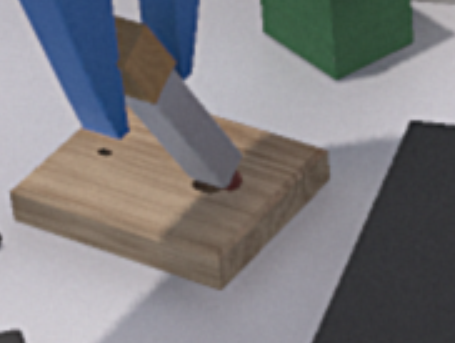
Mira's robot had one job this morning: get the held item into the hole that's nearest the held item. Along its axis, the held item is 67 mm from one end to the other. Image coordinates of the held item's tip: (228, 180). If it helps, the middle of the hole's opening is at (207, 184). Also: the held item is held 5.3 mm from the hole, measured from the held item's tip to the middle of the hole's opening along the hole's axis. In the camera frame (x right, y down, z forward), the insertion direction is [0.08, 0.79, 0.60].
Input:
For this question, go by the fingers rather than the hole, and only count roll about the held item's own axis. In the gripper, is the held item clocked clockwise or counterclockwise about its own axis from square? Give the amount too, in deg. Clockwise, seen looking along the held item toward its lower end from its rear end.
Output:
Hard to tell from this view: somewhere between 17° clockwise and 14° counterclockwise. A closer look or another angle would help.
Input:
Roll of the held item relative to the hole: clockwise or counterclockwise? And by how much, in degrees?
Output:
Can't tell exactly from this view: probably between 12° clockwise and 19° counterclockwise. I'd look again from closer, or from another side.
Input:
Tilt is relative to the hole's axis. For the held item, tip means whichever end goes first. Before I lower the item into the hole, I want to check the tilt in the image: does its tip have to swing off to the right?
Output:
No
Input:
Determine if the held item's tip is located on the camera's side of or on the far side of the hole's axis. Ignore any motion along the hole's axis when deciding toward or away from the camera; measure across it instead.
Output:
Camera's side
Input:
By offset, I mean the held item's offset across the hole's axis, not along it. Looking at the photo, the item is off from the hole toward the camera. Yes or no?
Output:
Yes
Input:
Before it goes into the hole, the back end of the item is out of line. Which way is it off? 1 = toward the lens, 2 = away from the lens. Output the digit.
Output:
1
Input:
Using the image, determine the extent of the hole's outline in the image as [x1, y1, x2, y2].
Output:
[191, 176, 223, 193]
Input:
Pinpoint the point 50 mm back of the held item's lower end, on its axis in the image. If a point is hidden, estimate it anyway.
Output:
(141, 76)
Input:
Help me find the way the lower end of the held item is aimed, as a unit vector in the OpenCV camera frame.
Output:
[0.34, 0.40, 0.85]
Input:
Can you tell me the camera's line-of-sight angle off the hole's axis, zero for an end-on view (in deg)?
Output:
54°
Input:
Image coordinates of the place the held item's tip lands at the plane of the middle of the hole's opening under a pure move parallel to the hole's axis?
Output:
(230, 200)
